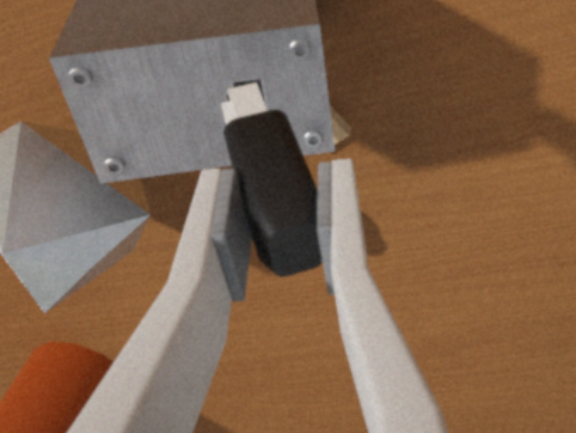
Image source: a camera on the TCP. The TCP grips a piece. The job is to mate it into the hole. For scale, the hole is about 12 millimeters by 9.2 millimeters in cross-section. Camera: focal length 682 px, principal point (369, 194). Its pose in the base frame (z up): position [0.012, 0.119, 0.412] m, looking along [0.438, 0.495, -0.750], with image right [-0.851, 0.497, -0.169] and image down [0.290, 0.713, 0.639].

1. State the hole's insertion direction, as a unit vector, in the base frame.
[0.27, -0.14, -0.95]
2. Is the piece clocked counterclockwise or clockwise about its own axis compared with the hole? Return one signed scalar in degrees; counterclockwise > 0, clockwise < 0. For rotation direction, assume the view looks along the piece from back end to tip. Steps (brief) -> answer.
Across its tip, its midline runs from (227, 110) to (264, 101)
Matched to the hole, that would run from (227, 110) to (264, 101)
So it's rolled about 0°
Answer: 0
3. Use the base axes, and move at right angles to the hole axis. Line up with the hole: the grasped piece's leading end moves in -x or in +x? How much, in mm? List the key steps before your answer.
Move right ≈ 1.0 mm, along [-0.76, 0.57, -0.30]
Move away from the camera ≈ 6.7 mm, along [0.59, 0.81, 0.05]
x: 1.0 × -0.76 + 6.7 × 0.59 = 3.2 mm
Answer: +x, 3.2 mm
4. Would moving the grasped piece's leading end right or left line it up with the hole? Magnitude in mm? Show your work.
Tip at (246, 106), hole at (250, 101)
Gap along the axis ≈ 13.2 mm
Pushed straight in, it lands at (246, 78)
Its miss has a component of 4.2 px left
Scale that way ≈ 4.05 px/mm
Offset = 4.2 / 4.05 = 1.0 mm
Answer: right, 1.0 mm
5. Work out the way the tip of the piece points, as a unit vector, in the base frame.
[0.38, -0.28, -0.88]
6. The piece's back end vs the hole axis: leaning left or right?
right
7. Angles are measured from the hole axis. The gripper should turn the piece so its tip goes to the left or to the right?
So the tip goes to the right.
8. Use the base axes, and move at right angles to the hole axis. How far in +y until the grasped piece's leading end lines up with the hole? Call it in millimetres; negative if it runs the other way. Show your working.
Move right ≈ 1.0 mm, along [-0.76, 0.57, -0.30]
Move away from the camera ≈ 6.7 mm, along [0.59, 0.81, 0.05]
y: 1.0 × 0.57 + 6.7 × 0.81 = 6.0 mm
Answer: 6.0
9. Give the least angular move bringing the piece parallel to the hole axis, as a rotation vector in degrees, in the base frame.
[9, 7, 1]
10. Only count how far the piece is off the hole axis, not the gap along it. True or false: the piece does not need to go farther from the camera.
False
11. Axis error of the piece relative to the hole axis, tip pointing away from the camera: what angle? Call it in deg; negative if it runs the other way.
-3
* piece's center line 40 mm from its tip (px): (287, 223)
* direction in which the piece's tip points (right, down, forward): [-0.32, -0.65, 0.69]
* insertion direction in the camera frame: [-0.14, -0.63, 0.77]
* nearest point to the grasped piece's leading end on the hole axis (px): (250, 130)
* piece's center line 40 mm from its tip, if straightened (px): (246, 218)
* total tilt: 11°
